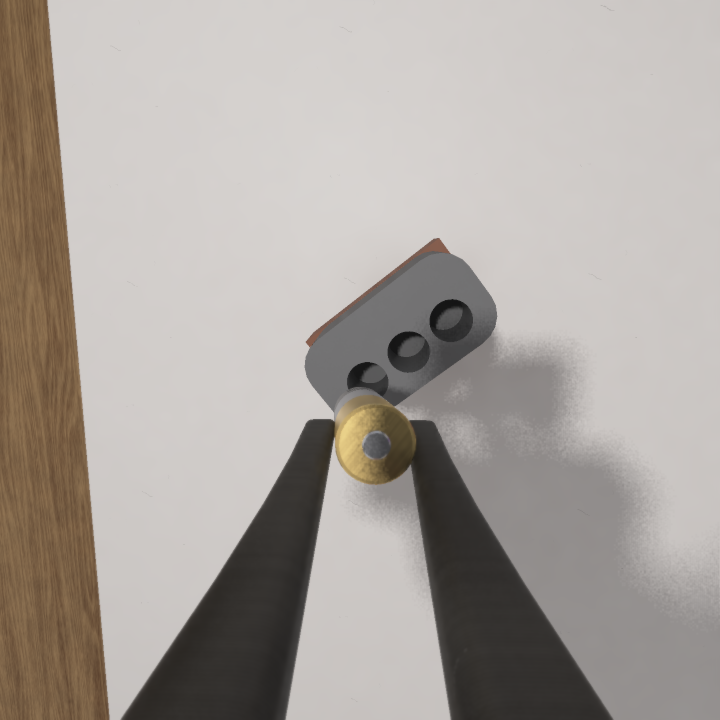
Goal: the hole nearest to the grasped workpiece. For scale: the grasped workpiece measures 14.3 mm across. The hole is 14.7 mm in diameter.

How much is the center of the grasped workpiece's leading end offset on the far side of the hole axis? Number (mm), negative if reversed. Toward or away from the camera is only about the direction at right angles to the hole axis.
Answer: -3
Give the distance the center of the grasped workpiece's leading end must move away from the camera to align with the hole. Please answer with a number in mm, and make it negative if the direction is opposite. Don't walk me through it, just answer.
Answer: 3
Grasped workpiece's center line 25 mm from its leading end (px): (366, 425)
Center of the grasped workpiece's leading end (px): (360, 412)
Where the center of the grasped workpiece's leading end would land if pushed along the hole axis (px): (366, 374)
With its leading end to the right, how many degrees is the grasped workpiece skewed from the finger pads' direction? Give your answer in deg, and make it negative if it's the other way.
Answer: -4
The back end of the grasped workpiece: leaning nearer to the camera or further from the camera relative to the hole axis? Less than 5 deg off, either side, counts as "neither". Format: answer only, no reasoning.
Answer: Nearer
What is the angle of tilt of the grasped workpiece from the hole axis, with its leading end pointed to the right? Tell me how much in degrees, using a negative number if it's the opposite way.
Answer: -4
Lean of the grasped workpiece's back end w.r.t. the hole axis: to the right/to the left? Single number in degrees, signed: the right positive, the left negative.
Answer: 4
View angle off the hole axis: 16 deg
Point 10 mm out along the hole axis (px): (366, 390)
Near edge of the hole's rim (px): (370, 362)
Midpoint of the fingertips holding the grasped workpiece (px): (370, 427)
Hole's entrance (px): (367, 382)
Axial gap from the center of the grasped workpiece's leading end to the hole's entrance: 40 mm
